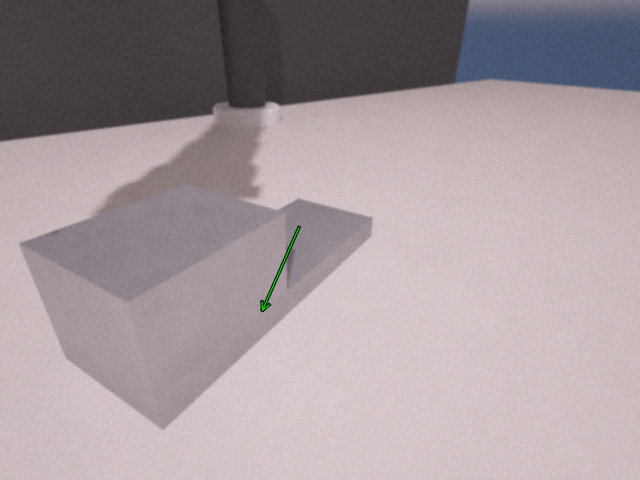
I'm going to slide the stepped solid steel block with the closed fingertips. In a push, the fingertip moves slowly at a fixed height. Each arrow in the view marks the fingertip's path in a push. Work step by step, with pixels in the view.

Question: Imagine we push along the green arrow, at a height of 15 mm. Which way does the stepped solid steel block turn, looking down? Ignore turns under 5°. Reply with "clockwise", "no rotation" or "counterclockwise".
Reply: Center of mass: [216, 271]
Path: [299, 227] to [262, 310]
Looking along the push, its line passes 23 mm left of the center of mass.
Pushing on the left turns it clockwise.
Answer: clockwise
